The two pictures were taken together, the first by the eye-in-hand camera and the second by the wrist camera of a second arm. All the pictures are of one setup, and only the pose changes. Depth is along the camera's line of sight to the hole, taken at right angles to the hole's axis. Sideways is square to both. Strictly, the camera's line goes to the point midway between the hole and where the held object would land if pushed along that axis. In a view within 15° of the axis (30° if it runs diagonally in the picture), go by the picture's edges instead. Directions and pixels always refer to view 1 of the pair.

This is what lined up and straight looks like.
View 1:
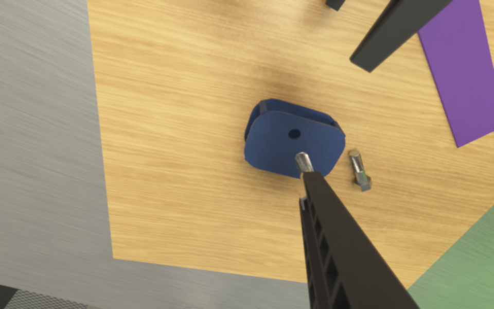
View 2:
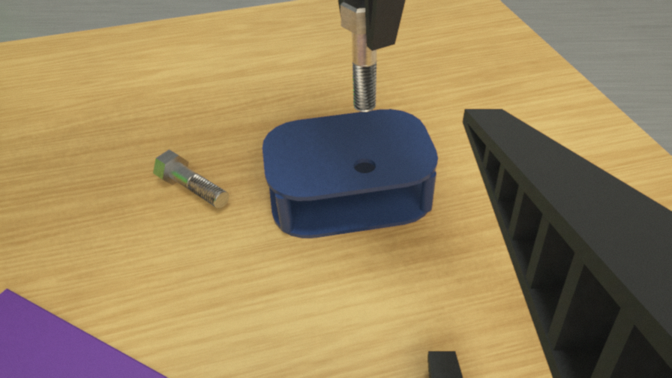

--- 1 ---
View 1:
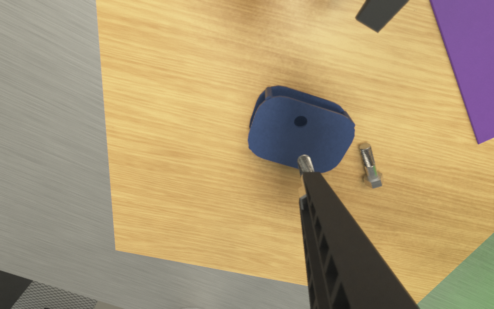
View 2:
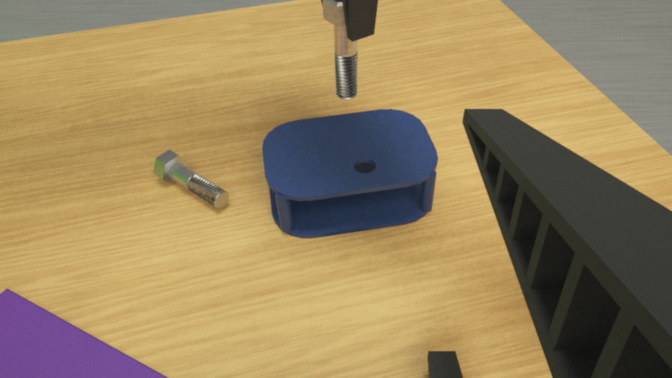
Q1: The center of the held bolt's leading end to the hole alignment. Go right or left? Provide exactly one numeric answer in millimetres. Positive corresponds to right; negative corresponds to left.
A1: +3.7
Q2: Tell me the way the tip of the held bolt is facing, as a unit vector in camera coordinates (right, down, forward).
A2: [0.06, -0.51, 0.86]
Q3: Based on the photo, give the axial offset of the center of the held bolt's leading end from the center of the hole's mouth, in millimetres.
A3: 25.0 mm

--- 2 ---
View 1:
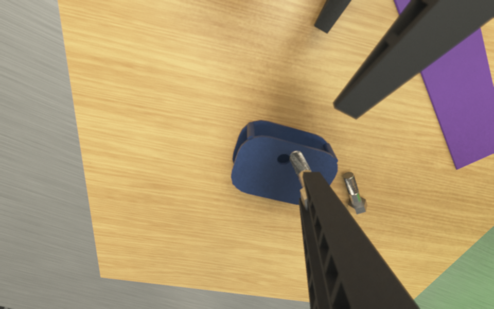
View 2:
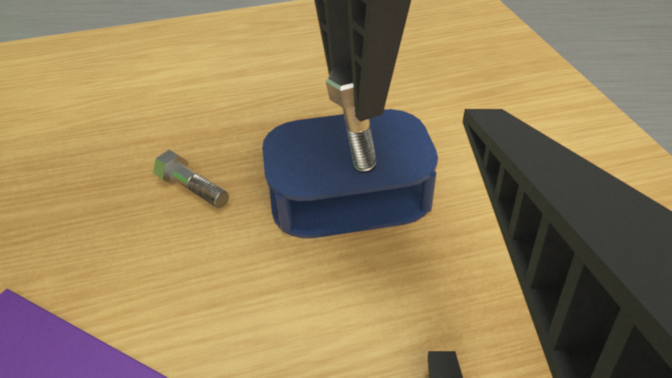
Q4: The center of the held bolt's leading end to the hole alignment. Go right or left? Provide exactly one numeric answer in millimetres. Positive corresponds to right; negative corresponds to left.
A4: -7.4
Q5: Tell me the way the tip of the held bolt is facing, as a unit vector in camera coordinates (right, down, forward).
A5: [-0.14, -0.58, 0.81]
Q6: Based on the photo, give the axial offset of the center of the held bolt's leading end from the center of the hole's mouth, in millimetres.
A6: 10.5 mm

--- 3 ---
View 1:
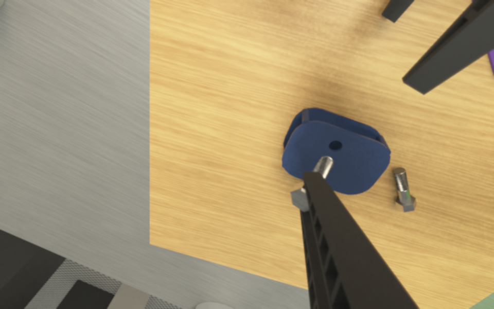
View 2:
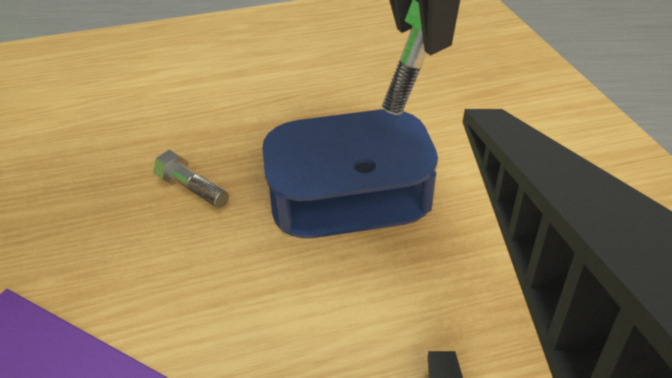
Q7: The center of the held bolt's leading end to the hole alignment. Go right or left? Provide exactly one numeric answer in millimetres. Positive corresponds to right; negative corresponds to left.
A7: +6.5
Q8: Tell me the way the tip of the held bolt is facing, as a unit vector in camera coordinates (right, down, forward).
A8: [0.52, -0.47, 0.71]
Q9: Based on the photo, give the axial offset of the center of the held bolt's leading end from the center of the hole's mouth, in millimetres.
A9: 25.8 mm

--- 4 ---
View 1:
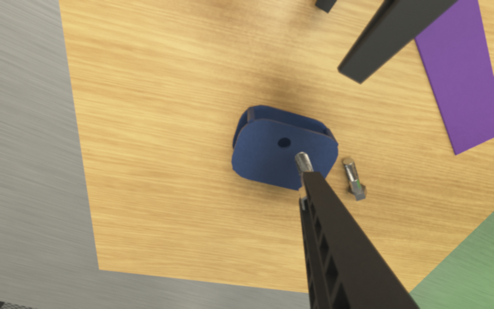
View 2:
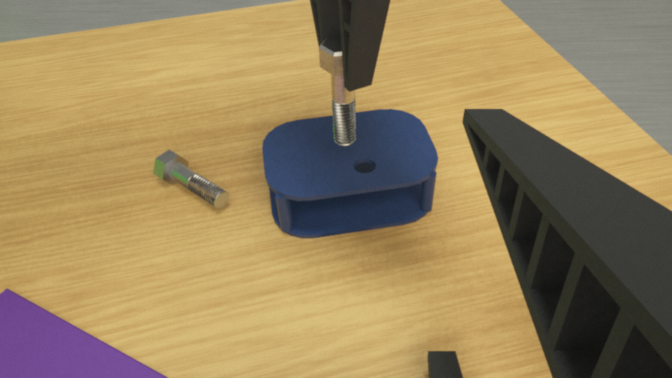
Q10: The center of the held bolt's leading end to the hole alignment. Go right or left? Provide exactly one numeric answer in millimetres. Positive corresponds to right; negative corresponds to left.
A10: -7.4
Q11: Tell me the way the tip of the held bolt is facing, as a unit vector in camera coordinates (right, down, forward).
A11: [-0.01, -0.55, 0.83]
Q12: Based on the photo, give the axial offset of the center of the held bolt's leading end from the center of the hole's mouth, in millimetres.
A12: 15.8 mm
